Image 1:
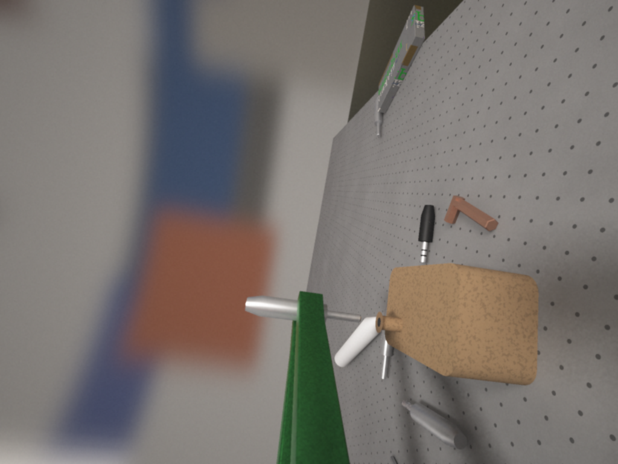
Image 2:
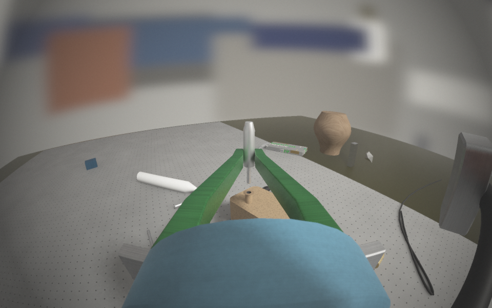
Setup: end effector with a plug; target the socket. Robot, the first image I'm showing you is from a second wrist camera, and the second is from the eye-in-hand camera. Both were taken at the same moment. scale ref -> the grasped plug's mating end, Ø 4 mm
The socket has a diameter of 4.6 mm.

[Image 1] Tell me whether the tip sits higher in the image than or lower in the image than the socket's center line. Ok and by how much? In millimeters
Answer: 1 mm higher
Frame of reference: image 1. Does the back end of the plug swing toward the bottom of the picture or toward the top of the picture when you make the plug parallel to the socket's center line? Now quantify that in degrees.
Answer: 0°
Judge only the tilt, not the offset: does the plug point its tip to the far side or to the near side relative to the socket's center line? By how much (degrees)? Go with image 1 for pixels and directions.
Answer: 0°
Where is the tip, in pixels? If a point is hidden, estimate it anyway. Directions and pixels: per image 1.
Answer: [360, 318]
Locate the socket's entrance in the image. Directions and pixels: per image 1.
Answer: [379, 322]
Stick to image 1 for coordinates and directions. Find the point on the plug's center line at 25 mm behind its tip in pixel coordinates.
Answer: [311, 312]
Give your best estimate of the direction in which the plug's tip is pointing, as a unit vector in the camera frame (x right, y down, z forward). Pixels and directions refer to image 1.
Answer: [0.98, 0.15, 0.10]
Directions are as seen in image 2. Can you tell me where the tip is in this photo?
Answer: [248, 183]
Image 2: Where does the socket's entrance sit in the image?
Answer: [248, 192]
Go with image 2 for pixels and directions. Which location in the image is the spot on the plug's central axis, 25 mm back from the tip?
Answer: [248, 158]
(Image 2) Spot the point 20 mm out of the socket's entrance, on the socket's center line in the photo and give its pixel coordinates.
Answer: [248, 173]
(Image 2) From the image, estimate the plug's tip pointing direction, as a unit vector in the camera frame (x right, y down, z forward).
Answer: [0.00, 0.94, 0.33]
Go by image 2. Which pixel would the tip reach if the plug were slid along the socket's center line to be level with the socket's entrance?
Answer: [248, 192]
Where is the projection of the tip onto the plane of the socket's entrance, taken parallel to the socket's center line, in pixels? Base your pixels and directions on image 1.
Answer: [378, 321]
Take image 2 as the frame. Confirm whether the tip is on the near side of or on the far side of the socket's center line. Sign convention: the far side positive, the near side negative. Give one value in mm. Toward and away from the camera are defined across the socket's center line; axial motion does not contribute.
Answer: 1
